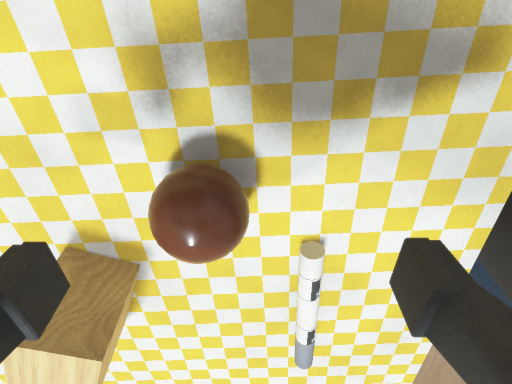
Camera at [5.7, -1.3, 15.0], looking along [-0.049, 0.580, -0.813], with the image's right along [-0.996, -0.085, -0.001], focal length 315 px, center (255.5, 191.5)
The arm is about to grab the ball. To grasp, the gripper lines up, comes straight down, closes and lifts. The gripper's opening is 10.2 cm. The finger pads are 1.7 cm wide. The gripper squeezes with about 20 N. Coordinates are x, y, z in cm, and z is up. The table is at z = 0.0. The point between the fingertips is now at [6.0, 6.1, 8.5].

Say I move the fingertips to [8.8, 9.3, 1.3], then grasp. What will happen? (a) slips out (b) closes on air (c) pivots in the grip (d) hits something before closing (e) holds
e

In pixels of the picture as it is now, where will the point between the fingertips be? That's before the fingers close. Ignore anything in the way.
[182, 199]

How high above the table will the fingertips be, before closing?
1.3 cm

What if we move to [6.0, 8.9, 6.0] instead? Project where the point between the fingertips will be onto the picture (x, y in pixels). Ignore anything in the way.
[229, 262]

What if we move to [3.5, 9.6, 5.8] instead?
[284, 273]
